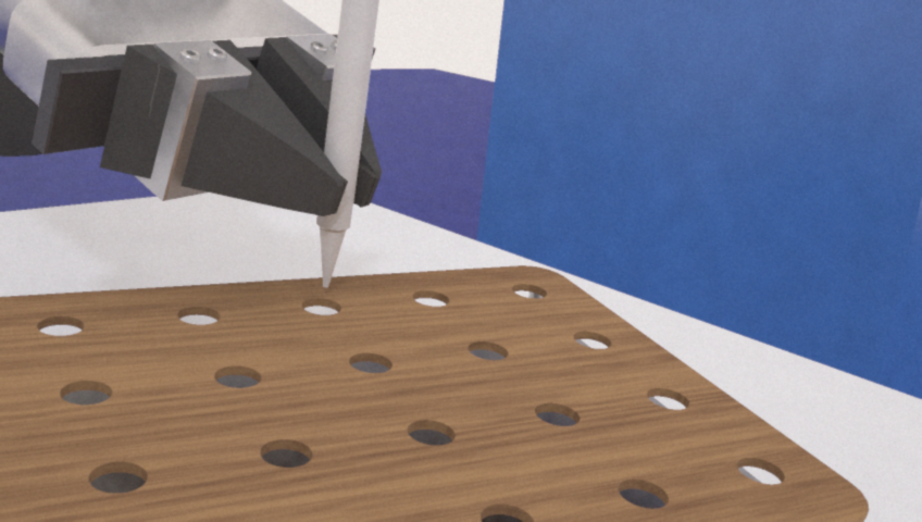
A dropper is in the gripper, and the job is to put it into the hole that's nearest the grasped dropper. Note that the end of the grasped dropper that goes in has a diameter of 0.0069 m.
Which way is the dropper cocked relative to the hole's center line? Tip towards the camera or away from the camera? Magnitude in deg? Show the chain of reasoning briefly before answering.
If it were straight, the dropper would be seen about 67° from end-on
It's seen about 68° from end-on
Its tail end leans 68 - 67 = 1° away from the camera, so its tip points towards the camera
So: 1° towards
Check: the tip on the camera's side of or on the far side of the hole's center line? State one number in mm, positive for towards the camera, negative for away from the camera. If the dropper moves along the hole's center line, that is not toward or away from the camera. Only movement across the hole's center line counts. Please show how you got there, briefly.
Tip at (325, 286), hole at (321, 306)
Gap along the axis ≈ 2.5 mm
Pushed straight in, it lands at (324, 295)
Its miss has a component of 11.4 px away from the camera
Scale that way ≈ 1.59 px/mm
Offset = 11.4 / 1.59 = 7.2 mm
So: -7.2
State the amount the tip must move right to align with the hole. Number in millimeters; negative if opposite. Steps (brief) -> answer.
Tip at (325, 286), hole at (321, 306)
Gap along the axis ≈ 2.5 mm
Pushed straight in, it lands at (324, 295)
Its miss has a component of 2.0 px right
Scale that way ≈ 3.95 px/mm
Offset = 2.0 / 3.95 = 0.5 mm
So: -0.5
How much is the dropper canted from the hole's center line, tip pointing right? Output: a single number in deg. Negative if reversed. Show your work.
Tip at (325, 286)
50 mm back along its center line: (349, 95)
If it were straight, that would be at (346, 96)
The difference has a component of 2.4 px right
At about 4.18 px/mm, that's 2.4 / 4.18 = 0.6 mm
Its tail end leans asin(0.6 / 50) = 1° that way, so its tip points left
So: -1
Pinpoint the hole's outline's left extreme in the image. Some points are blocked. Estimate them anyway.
(301, 304)
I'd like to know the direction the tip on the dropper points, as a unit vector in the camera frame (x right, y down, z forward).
[-0.15, 0.93, 0.34]
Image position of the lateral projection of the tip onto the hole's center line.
(322, 297)
